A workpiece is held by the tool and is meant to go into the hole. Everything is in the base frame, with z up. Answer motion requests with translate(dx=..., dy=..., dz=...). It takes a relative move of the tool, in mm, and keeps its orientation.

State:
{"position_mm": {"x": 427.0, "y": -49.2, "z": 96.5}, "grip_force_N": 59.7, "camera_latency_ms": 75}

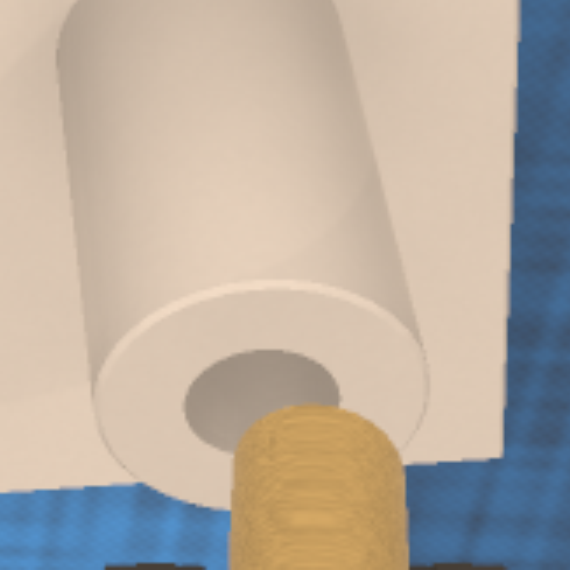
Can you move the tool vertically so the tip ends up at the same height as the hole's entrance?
translate(dx=0.0, dy=0.0, dz=-14.0)
